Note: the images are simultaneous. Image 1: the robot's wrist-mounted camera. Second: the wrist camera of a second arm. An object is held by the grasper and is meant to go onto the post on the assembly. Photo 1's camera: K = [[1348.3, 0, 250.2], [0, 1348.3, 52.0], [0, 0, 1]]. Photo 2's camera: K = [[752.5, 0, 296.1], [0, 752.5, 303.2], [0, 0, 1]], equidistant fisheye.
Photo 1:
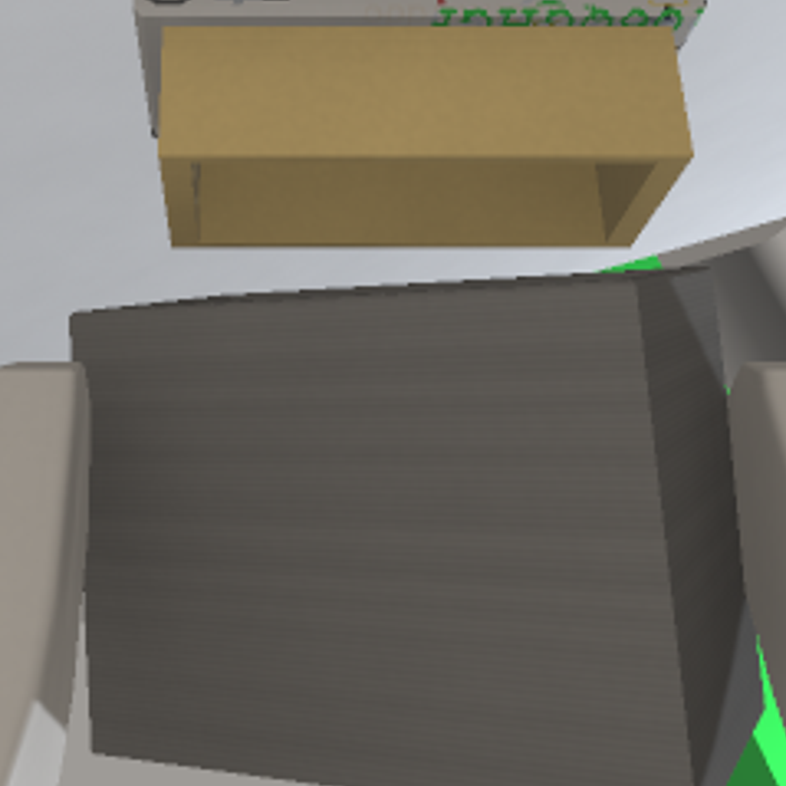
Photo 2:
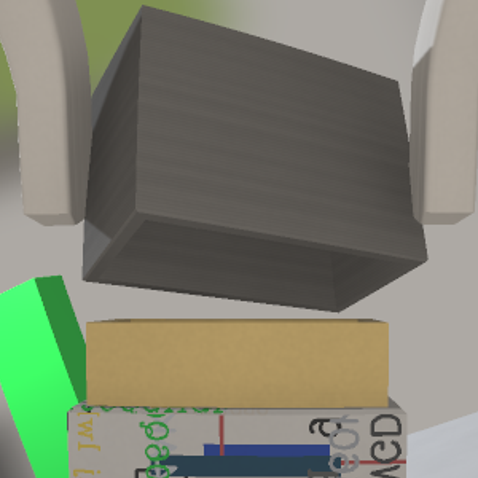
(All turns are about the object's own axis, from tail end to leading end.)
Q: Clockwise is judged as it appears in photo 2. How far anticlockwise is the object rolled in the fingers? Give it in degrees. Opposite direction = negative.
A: -30

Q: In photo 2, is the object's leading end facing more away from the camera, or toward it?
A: toward
